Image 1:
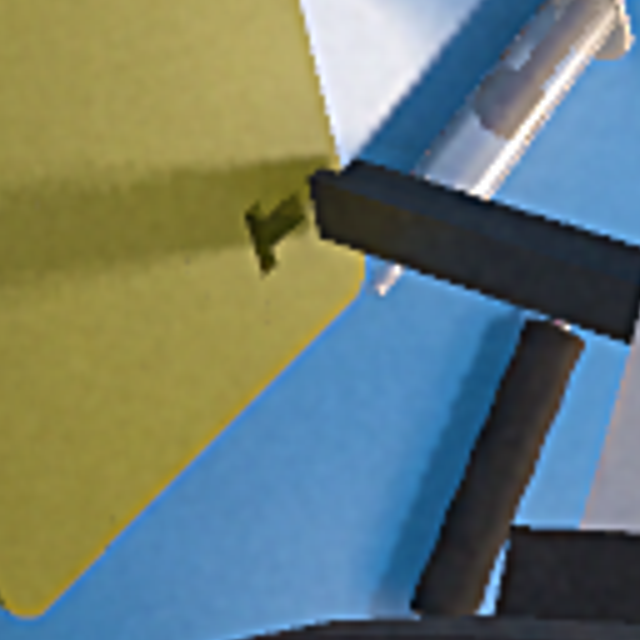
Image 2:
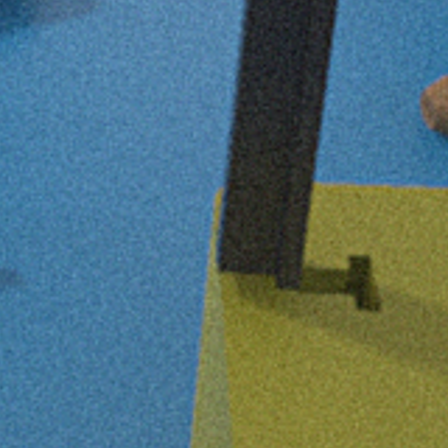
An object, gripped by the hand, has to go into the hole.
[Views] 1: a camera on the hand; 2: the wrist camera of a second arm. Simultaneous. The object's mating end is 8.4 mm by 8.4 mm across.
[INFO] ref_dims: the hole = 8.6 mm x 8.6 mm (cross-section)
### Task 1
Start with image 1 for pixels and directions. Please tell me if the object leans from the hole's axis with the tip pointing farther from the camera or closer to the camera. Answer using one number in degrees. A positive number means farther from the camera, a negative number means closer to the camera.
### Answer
-2.8

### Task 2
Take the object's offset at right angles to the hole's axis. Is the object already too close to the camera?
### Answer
No

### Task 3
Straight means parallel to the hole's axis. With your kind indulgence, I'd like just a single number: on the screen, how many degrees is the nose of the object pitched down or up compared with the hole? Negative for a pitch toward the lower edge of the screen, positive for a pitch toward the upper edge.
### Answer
+5.5°

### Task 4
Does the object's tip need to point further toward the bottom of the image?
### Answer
Yes

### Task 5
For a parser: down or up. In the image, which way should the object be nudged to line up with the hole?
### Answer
down

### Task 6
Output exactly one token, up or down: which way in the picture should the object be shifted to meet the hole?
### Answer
down
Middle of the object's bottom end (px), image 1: [335, 188]
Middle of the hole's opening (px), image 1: [277, 224]
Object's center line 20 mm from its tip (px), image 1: [479, 236]
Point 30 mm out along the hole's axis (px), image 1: [501, 274]
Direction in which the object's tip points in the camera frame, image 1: [-0.89, -0.27, 0.36]
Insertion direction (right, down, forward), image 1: [-0.90, -0.18, 0.40]
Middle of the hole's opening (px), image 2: [335, 281]
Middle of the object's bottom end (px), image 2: [255, 264]
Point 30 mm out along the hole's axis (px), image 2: [369, 43]
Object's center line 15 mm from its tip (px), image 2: [271, 139]
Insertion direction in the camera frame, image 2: [-0.06, 0.89, 0.45]
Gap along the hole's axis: 2 mm
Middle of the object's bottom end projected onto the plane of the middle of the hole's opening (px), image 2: [254, 276]
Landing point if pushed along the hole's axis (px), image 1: [323, 186]
